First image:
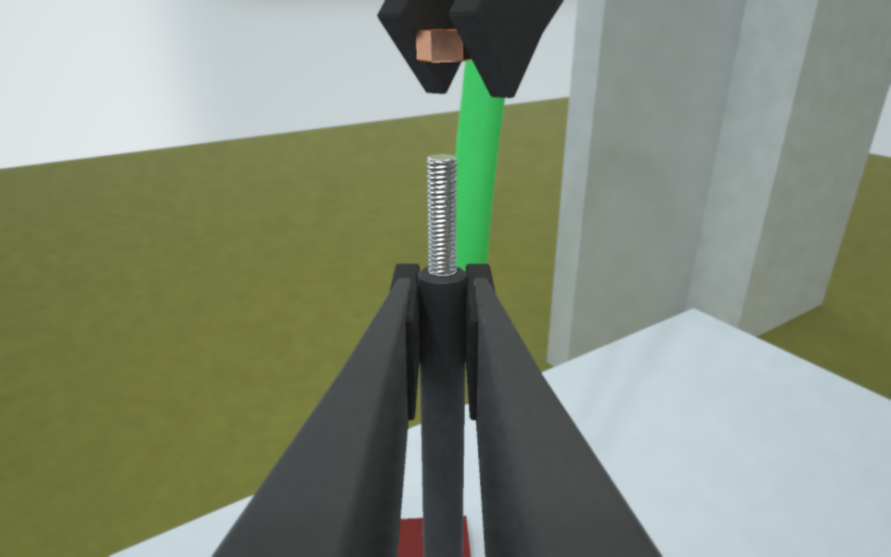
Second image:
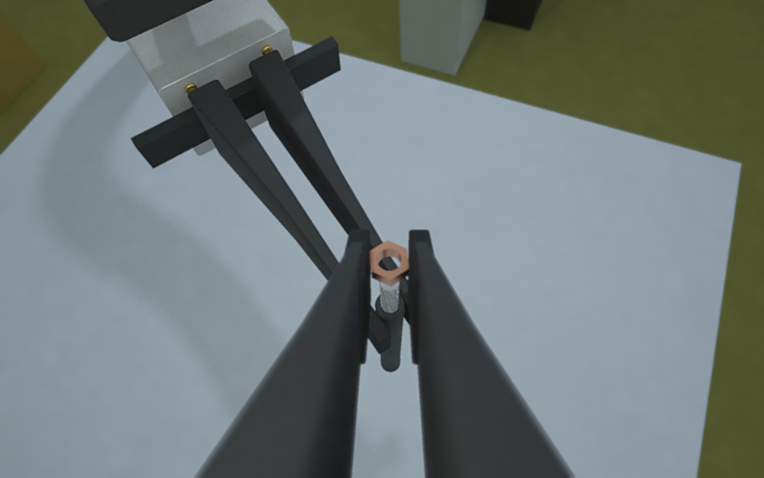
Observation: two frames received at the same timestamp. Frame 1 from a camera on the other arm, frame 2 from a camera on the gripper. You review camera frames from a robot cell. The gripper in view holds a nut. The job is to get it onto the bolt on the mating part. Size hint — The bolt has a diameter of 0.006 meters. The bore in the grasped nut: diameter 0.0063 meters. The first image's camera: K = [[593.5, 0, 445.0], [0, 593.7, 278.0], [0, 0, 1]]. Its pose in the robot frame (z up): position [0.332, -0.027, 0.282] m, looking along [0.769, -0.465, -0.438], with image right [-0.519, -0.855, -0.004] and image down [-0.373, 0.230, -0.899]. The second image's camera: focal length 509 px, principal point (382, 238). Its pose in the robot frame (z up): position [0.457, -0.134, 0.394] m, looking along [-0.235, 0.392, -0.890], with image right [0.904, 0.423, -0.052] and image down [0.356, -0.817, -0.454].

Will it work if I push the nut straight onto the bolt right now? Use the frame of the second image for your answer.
No. Tilt the nut's back end 2 degrees towards the camera, pivoting on its leading end. Move the nut 1.8 mm away from the camera. Then guide it straight on.
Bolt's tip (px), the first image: (442, 156)
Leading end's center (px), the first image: (447, 60)
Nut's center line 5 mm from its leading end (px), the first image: (446, 30)
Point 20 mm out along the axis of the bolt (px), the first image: (442, 44)
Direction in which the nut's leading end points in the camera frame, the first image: [0.02, 0.91, 0.41]
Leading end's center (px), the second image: (389, 267)
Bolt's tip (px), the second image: (389, 282)
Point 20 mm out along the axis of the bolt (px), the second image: (389, 257)
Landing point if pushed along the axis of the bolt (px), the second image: (389, 287)
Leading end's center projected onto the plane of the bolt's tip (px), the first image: (447, 155)

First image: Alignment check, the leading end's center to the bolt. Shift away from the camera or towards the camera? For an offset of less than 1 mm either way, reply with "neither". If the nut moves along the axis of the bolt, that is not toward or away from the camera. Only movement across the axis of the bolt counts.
Towards
